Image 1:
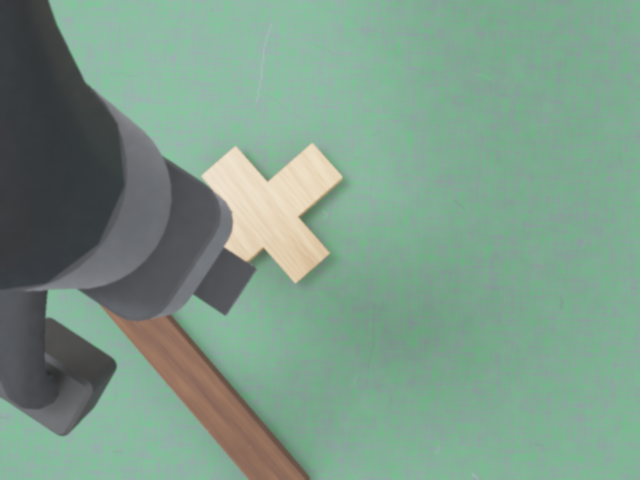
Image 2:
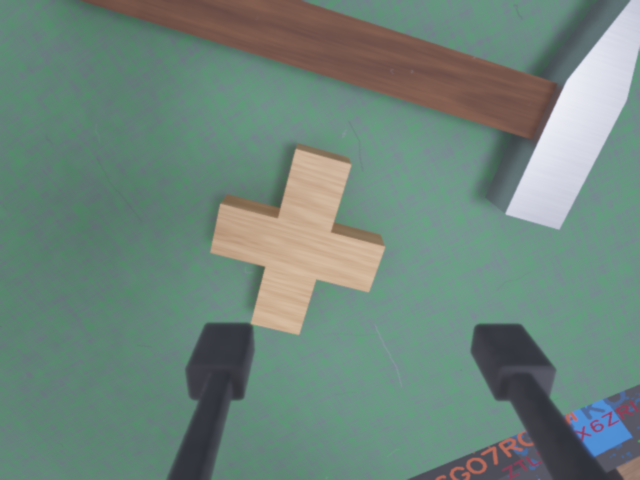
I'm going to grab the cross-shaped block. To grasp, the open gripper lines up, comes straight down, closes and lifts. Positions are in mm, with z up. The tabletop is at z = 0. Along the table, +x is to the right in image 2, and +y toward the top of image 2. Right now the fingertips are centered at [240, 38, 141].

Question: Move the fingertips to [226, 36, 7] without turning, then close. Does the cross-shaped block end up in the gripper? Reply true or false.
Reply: true
